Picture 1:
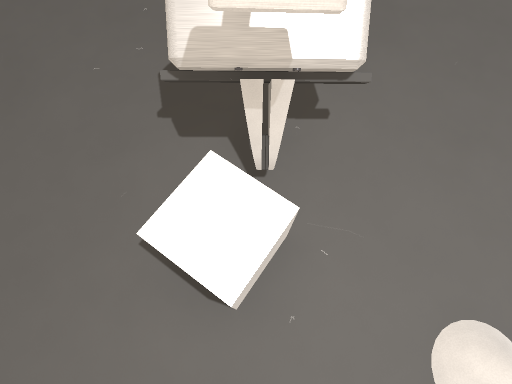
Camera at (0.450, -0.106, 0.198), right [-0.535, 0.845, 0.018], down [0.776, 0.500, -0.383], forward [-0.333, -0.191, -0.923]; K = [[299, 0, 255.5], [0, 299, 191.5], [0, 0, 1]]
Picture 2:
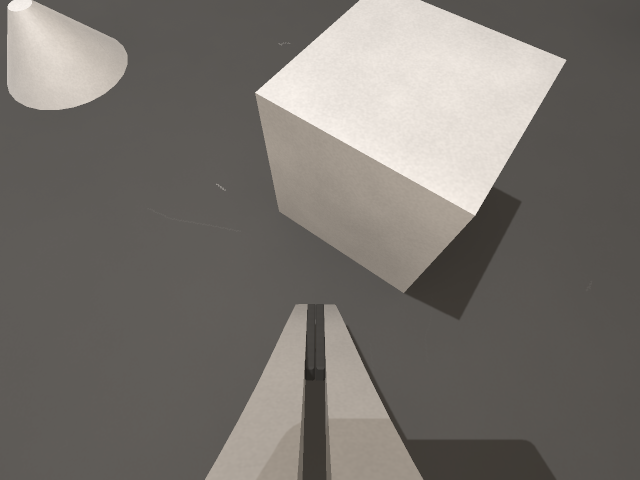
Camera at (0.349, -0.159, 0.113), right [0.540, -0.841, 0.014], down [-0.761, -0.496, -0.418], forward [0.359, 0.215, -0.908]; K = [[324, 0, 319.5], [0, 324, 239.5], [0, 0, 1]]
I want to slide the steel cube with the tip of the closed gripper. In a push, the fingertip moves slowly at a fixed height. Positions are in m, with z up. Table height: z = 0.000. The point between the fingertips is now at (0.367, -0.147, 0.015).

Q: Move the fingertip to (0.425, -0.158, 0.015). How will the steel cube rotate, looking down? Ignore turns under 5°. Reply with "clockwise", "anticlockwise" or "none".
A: anticlockwise
